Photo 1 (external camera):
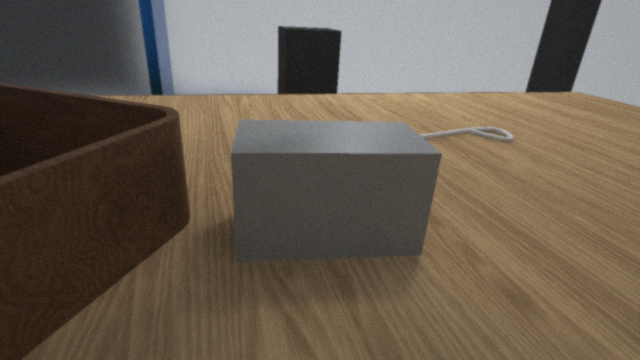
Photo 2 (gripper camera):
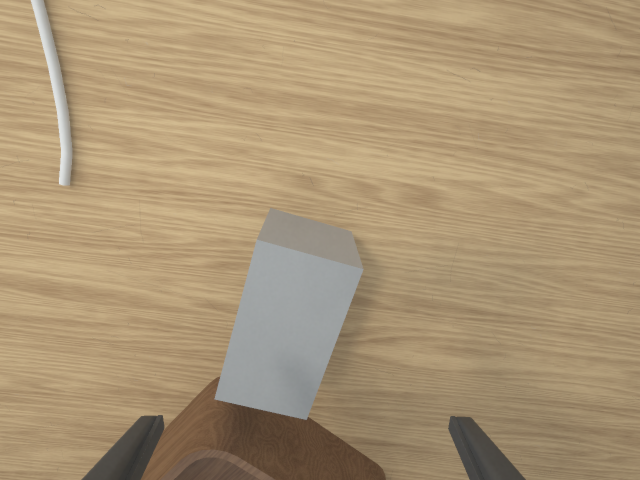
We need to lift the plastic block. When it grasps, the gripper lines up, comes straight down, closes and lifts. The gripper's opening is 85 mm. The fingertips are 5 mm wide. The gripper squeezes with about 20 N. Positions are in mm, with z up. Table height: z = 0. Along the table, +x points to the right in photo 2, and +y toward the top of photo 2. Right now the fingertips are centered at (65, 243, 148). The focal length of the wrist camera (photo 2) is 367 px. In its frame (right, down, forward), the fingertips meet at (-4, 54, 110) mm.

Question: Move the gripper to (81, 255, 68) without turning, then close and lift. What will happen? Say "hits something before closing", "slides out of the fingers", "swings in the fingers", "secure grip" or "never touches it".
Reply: never touches it

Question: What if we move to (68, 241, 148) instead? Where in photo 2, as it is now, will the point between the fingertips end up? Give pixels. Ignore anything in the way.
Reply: (318, 425)

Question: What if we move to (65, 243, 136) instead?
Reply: (308, 391)
